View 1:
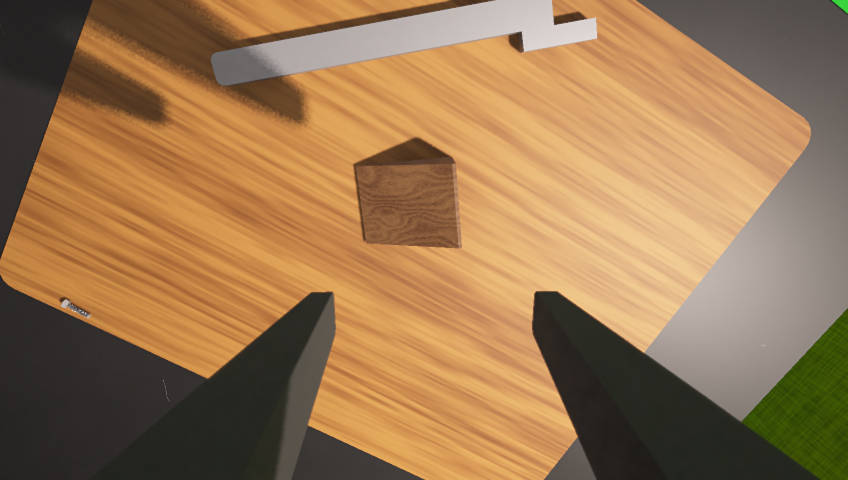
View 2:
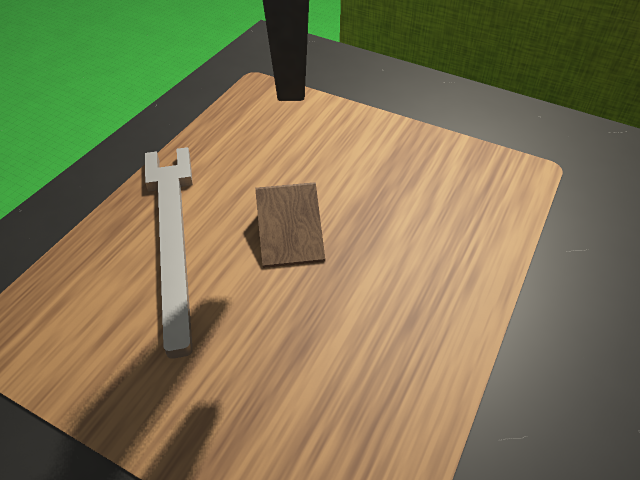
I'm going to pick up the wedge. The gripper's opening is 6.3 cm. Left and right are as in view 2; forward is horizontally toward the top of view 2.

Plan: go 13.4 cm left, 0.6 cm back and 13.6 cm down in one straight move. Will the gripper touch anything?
No.
